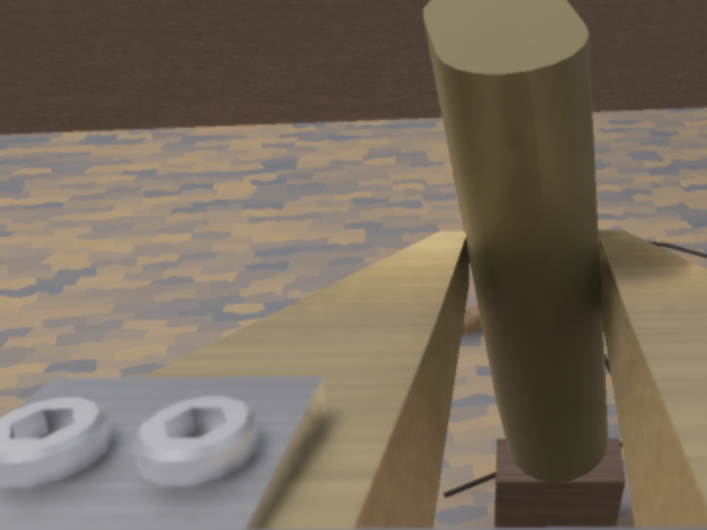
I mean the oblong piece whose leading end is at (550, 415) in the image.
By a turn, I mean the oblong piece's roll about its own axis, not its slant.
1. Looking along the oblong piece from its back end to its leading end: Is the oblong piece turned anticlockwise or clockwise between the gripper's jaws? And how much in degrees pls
13.3 degrees anticlockwise
